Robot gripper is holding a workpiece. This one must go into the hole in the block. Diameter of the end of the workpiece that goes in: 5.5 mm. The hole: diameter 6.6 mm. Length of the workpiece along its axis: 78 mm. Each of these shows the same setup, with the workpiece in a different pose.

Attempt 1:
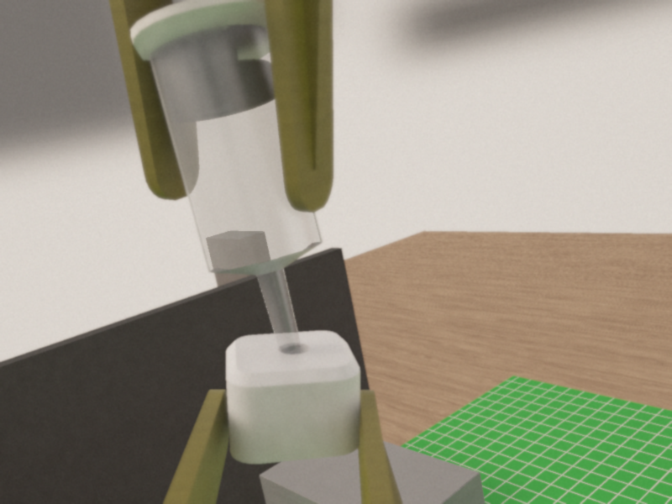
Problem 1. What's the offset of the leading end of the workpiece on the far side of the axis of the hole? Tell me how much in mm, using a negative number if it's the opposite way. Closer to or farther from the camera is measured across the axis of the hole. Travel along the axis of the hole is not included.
-1.9
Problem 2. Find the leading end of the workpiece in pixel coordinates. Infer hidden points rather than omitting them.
x=290, y=348
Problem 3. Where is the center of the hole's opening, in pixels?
x=294, y=348
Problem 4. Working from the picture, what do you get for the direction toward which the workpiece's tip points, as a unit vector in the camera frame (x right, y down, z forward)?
[0.25, 0.96, 0.09]

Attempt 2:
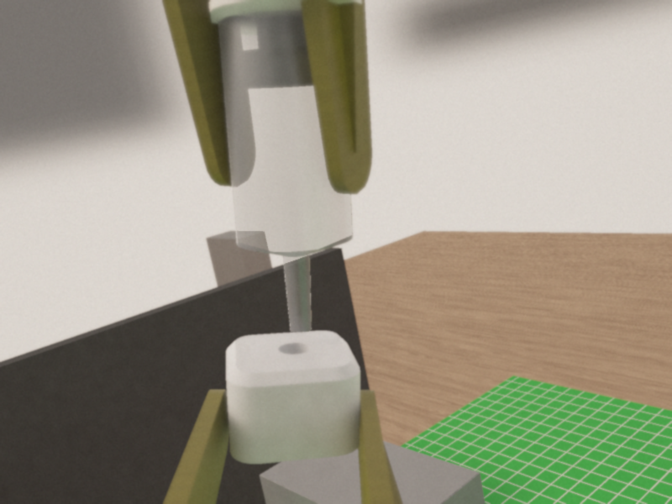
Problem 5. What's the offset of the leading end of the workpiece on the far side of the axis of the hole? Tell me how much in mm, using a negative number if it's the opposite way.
+3.1
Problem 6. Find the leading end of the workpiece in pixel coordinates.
x=300, y=329
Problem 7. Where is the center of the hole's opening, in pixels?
x=294, y=348
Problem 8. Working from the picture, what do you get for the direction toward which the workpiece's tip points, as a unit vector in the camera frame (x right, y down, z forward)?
[0.05, 0.97, 0.22]

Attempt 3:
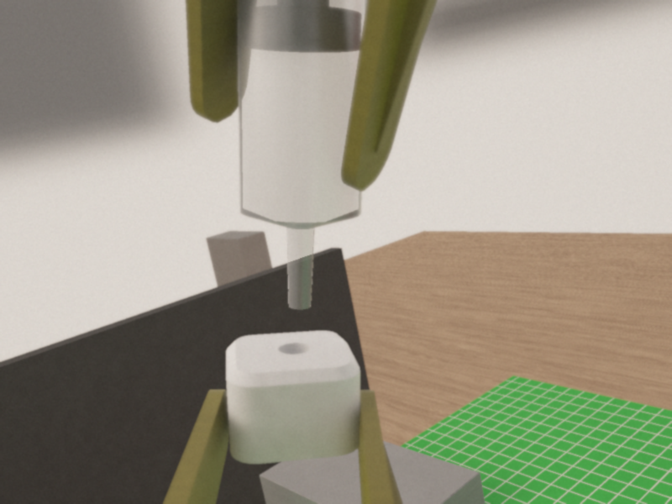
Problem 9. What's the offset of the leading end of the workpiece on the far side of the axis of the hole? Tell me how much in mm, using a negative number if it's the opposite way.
-0.8
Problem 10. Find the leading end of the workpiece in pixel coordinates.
x=299, y=306
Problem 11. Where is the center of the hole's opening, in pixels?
x=294, y=348
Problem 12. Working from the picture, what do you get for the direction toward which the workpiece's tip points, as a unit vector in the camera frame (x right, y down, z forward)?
[-0.02, 0.97, 0.24]

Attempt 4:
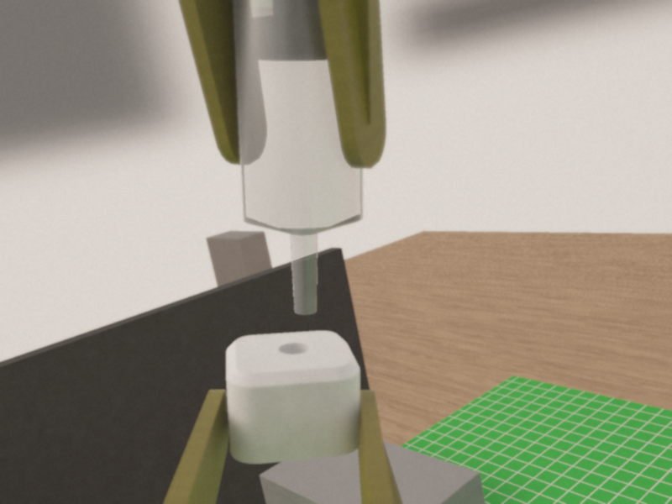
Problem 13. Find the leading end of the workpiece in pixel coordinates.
x=305, y=311
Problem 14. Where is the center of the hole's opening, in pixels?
x=294, y=348
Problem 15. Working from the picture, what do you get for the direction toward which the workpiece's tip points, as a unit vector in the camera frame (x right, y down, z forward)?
[0.01, 0.97, 0.22]

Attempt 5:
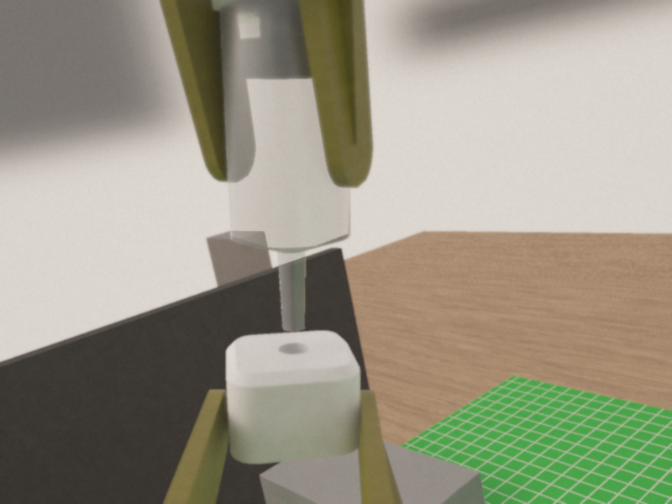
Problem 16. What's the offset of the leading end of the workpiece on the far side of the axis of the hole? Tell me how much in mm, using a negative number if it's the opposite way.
0.0
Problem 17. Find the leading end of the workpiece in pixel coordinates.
x=293, y=328
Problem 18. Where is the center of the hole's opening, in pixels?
x=294, y=348
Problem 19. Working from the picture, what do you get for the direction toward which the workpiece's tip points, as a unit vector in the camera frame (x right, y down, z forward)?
[0.01, 0.97, 0.22]

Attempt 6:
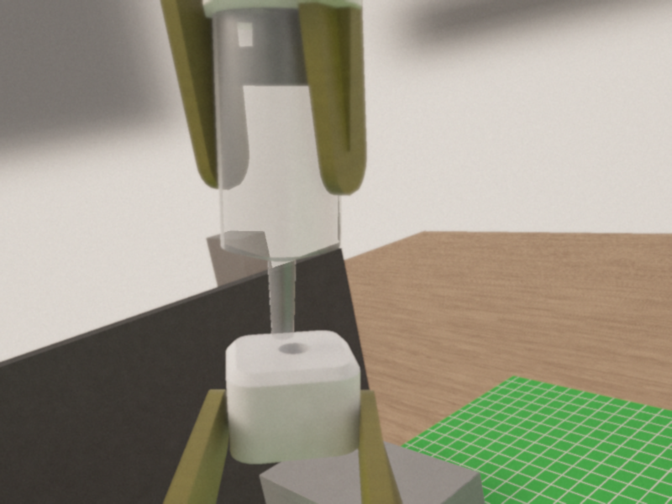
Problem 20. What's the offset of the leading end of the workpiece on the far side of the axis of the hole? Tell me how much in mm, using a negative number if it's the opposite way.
-0.4
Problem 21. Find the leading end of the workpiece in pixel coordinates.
x=282, y=336
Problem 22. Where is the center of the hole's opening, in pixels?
x=294, y=348
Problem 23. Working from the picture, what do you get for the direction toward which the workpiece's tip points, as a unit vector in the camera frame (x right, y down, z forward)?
[0.00, 0.97, 0.23]

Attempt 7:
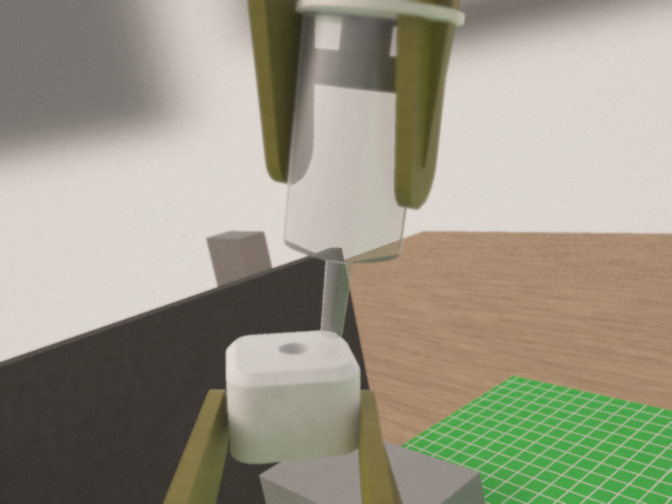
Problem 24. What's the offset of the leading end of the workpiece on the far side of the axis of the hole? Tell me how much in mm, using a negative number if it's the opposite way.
+1.1
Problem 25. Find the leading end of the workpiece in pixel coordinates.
x=331, y=334
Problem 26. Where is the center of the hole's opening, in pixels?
x=294, y=348
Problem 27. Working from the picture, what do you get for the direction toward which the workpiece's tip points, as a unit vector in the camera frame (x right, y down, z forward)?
[-0.11, 0.95, 0.28]

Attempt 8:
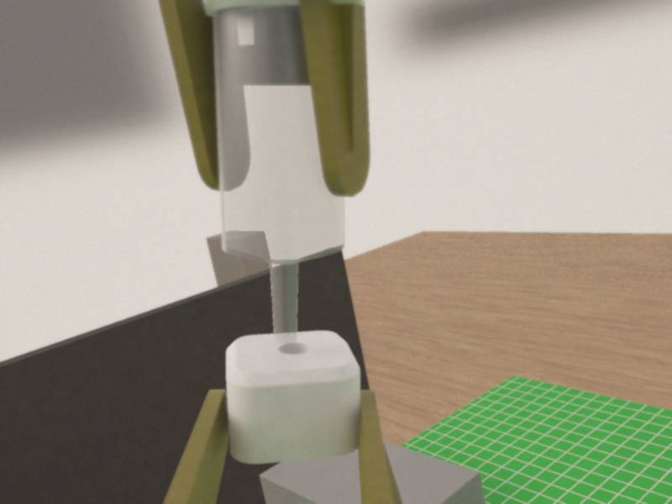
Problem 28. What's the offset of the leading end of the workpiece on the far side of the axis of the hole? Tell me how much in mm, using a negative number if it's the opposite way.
-2.8
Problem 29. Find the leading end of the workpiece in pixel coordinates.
x=285, y=339
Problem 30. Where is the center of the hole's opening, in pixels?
x=294, y=348
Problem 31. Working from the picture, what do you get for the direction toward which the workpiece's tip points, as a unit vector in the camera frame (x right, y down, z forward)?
[0.00, 0.97, 0.23]
